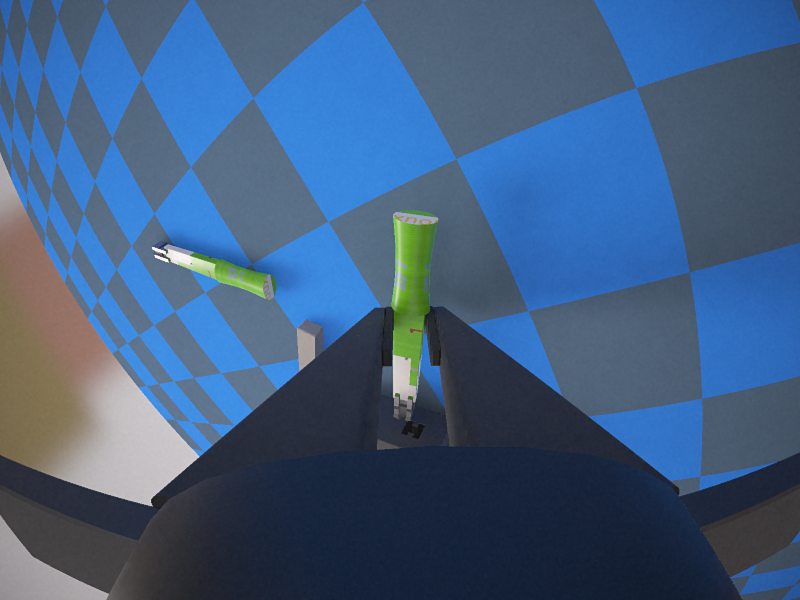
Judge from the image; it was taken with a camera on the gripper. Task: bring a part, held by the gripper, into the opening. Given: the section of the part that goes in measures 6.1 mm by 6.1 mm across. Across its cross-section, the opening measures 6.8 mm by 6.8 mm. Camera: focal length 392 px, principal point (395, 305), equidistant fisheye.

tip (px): (403, 416)
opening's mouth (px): (413, 429)
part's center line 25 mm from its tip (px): (406, 369)
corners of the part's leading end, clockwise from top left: (400, 410), (410, 413), (407, 421), (397, 418)
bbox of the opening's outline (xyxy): [401, 420, 424, 438]
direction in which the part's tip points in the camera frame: [-0.02, 0.79, 0.62]
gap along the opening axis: 4 mm
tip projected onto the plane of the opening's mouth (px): (404, 422)
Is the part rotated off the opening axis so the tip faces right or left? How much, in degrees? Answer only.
3° left
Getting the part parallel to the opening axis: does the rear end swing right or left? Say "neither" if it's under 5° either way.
neither
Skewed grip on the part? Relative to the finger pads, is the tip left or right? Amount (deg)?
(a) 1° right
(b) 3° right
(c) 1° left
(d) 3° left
d
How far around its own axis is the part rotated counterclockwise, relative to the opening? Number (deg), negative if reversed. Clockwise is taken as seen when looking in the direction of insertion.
9
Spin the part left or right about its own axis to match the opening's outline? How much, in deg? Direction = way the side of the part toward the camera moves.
9° left
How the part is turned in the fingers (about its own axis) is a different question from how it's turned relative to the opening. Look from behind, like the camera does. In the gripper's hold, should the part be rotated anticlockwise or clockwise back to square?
It should be rotated anticlockwise by 15 degrees.
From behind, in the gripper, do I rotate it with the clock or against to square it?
against
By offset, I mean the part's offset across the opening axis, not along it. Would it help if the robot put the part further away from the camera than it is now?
No
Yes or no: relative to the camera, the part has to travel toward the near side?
Yes
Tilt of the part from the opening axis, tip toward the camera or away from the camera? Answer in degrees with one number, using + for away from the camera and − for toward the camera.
1
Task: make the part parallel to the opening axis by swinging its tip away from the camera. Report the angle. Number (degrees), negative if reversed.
-1
